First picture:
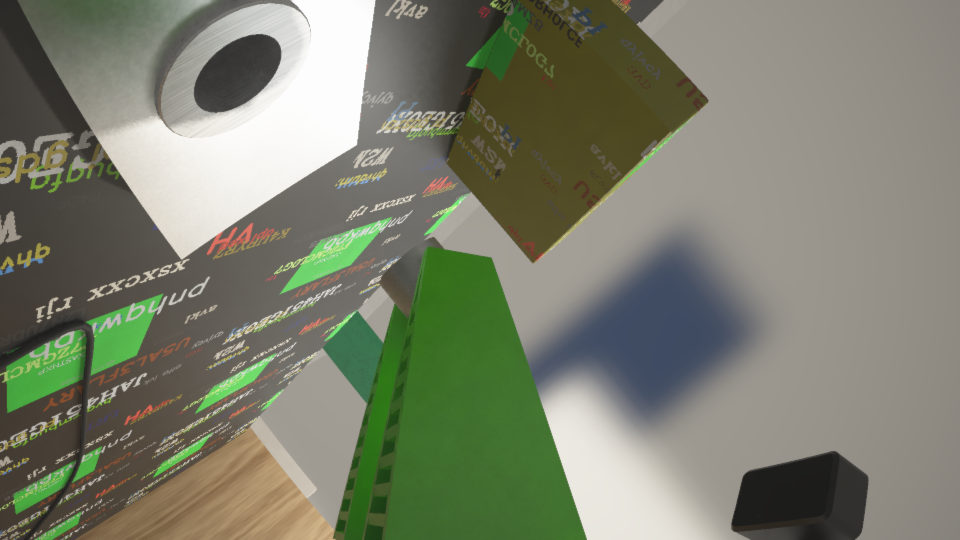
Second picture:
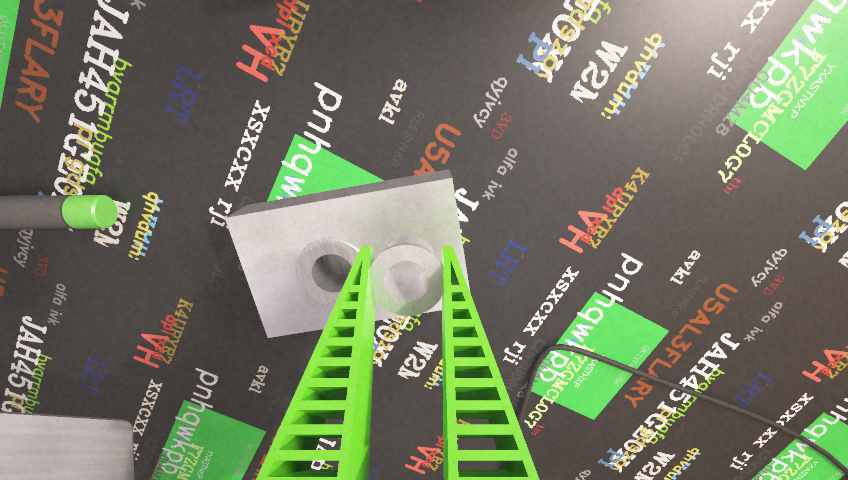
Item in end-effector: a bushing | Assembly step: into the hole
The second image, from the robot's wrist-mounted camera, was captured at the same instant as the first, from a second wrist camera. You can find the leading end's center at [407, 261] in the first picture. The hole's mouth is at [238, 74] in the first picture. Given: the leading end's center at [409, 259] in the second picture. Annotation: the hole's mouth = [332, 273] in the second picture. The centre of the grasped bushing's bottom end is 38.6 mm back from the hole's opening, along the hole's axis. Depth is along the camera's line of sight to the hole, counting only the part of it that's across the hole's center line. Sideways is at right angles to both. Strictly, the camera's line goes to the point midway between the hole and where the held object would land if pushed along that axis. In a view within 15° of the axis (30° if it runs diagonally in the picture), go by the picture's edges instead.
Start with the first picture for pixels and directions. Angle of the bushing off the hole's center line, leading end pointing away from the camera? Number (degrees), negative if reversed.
0.5
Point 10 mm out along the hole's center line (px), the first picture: [266, 111]
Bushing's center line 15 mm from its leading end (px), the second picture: [407, 278]
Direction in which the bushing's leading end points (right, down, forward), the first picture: [-0.64, -0.76, 0.11]

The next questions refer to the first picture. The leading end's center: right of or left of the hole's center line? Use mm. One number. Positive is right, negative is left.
3.4

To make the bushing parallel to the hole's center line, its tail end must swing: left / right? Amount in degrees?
Left, 0.3°
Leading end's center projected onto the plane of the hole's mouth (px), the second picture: [412, 225]
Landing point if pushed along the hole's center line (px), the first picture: [311, 142]
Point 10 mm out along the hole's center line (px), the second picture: [327, 283]
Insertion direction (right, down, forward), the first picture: [-0.64, -0.76, 0.10]

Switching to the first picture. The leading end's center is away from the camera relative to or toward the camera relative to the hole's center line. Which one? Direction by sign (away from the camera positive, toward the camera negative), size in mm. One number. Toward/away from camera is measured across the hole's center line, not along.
41.5
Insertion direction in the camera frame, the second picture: [-0.01, -0.34, 0.94]
